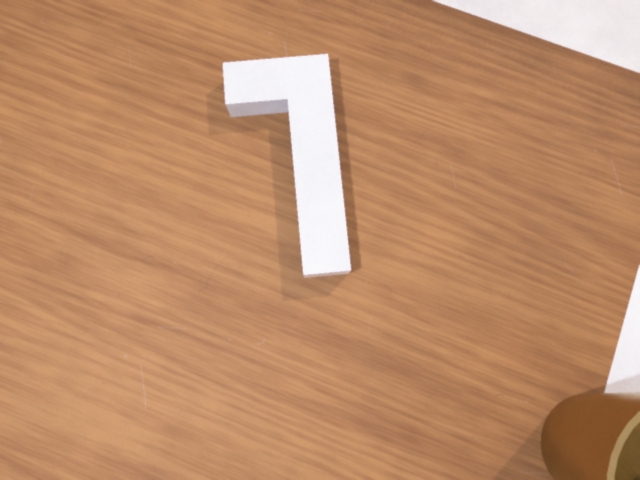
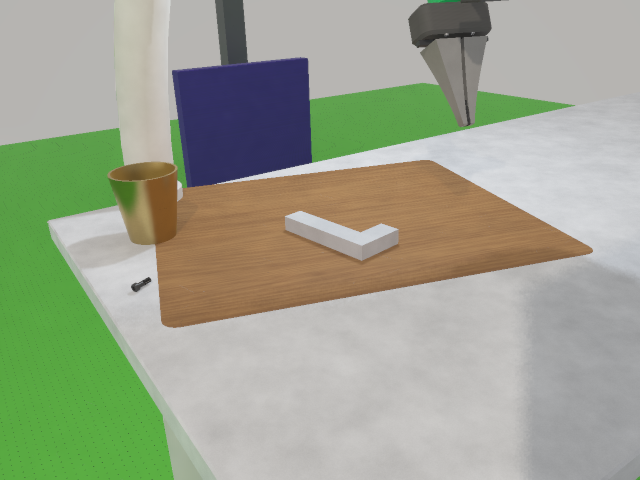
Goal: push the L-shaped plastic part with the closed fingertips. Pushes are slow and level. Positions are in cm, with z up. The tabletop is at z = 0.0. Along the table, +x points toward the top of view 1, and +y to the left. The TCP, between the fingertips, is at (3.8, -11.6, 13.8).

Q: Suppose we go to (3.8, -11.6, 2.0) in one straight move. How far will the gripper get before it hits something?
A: All the way
